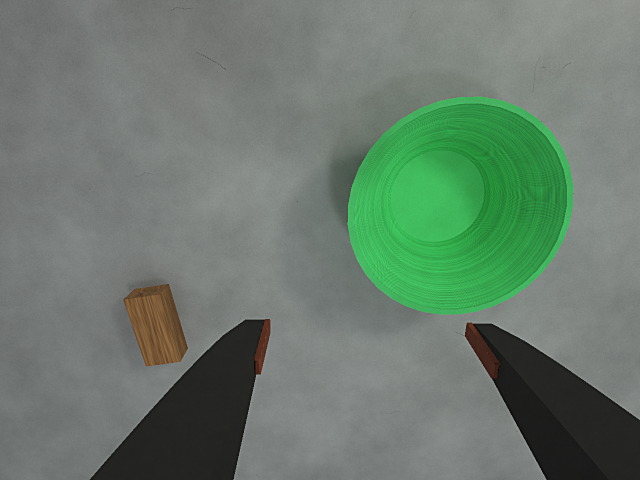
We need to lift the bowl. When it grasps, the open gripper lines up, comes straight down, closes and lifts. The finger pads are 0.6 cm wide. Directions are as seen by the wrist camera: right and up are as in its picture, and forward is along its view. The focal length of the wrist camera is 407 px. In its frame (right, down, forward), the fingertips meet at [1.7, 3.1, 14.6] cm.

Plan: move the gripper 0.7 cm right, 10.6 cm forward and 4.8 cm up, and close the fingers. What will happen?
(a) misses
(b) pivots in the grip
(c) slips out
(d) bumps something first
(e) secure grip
b
